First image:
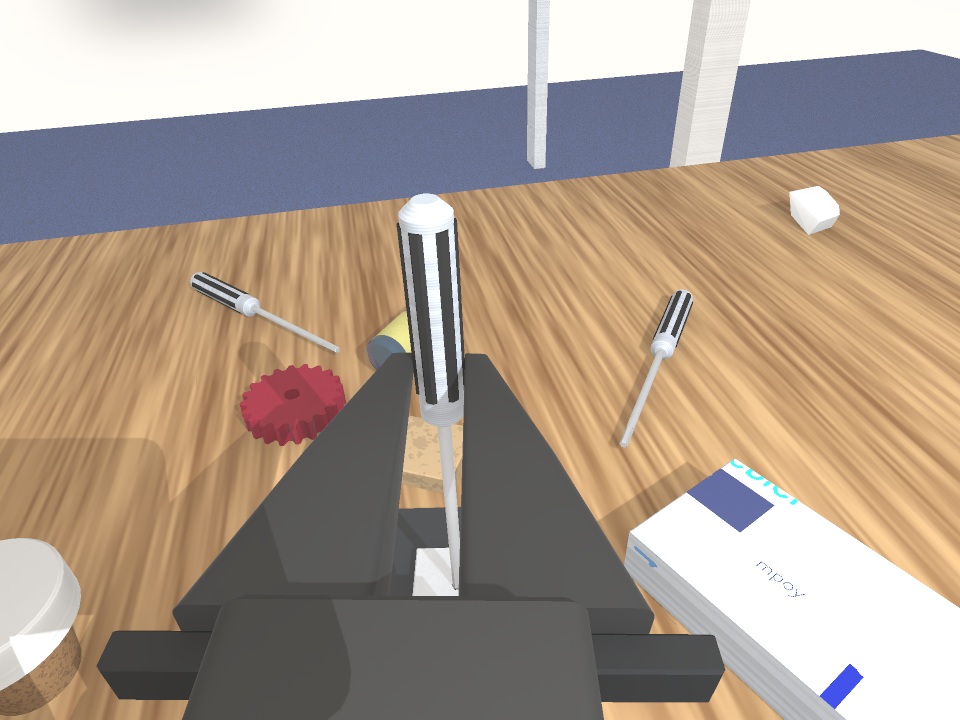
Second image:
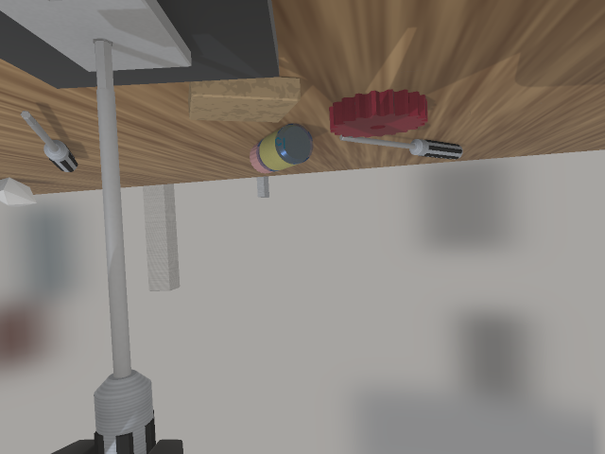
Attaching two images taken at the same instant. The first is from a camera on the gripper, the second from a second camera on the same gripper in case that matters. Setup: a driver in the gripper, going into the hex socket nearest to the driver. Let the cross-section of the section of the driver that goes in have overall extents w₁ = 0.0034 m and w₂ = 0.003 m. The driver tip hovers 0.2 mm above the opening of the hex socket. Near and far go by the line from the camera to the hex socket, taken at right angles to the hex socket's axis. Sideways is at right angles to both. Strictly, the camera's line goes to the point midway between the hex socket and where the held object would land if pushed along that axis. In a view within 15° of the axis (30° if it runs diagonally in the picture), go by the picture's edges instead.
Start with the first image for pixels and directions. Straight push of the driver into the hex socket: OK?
Yes. It's lined up and straight, so push it straight in.
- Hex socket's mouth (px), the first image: [458, 584]
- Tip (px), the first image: [458, 584]
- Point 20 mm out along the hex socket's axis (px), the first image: [454, 544]
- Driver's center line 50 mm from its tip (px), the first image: [448, 474]
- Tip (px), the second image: [102, 43]
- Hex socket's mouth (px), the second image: [103, 42]
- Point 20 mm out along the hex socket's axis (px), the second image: [109, 138]
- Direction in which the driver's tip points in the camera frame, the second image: [-0.05, -1.00, -0.02]
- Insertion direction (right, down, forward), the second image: [-0.05, -1.00, -0.02]
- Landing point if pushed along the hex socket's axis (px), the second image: [102, 42]
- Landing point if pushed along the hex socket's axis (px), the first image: [458, 584]
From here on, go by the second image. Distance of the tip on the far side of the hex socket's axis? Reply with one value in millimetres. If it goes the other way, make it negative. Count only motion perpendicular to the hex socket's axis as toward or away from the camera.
-0.1
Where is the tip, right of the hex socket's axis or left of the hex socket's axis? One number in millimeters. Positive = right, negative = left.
0.0
